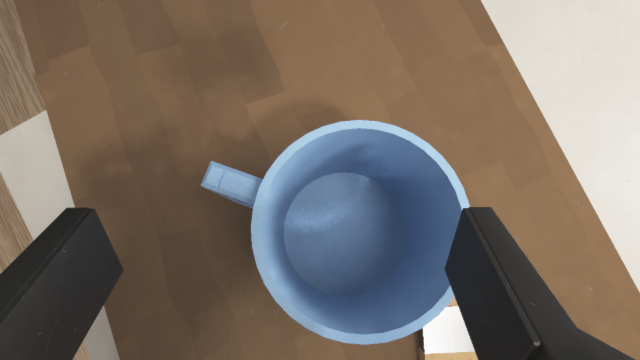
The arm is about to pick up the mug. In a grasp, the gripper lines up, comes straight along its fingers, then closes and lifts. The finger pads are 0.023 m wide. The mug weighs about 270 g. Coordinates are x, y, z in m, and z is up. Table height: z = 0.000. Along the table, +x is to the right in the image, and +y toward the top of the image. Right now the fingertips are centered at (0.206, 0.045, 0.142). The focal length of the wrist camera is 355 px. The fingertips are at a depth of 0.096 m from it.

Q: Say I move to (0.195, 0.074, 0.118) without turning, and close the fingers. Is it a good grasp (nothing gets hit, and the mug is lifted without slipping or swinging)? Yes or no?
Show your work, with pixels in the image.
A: Open fingertips: (127, 158) and (390, 158)
Their height above the table: 0.118 m
Way in: clear.
Between the pads: nothing. They close 0.015 m to the side of it.
Answer: No
